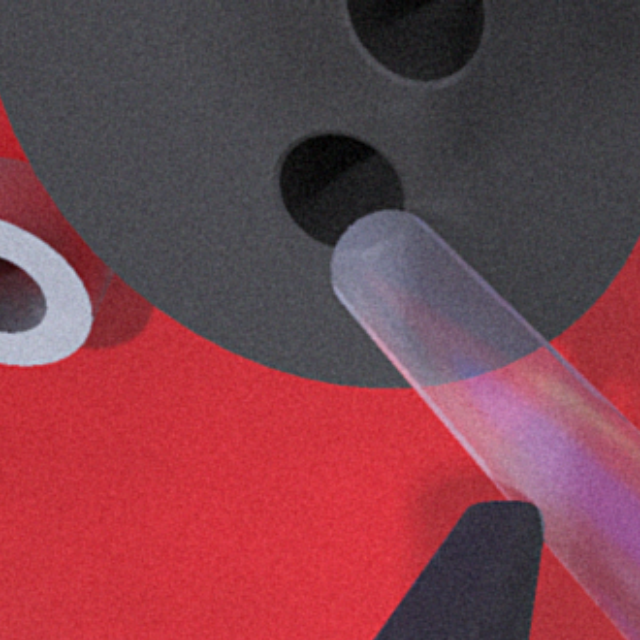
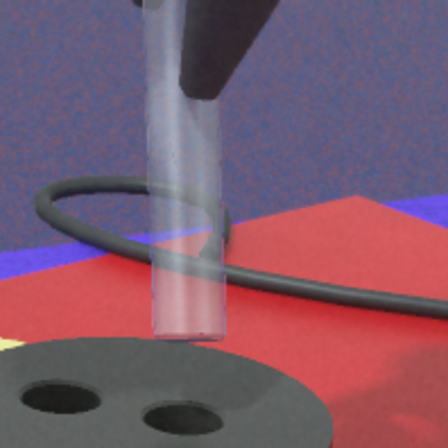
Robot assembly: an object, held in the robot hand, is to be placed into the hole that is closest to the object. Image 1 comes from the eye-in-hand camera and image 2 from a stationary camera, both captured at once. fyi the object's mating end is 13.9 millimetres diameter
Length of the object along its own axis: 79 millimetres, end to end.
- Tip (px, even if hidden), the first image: (384, 263)
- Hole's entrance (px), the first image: (343, 197)
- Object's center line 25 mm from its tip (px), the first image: (484, 370)
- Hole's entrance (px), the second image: (183, 417)
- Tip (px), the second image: (190, 340)
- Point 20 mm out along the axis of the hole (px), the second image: (189, 320)
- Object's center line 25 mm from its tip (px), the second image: (186, 209)
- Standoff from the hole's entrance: 13.8 mm
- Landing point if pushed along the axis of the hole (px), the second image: (186, 406)
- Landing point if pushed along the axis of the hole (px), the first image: (386, 210)

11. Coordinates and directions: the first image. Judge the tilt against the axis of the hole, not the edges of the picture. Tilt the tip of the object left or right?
Right

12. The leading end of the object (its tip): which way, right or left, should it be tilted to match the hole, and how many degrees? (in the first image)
Right, 25°

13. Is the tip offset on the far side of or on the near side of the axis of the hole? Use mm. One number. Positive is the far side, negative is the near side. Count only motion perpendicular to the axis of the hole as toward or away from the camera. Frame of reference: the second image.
5.4

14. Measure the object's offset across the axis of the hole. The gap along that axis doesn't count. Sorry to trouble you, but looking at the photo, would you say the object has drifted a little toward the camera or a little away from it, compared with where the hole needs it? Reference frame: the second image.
away

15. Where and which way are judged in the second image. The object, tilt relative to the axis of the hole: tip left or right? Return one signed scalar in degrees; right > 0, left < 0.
5

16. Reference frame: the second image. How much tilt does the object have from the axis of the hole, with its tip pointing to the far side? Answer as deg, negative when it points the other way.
-25

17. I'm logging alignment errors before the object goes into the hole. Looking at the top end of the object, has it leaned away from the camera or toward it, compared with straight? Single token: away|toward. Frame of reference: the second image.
away
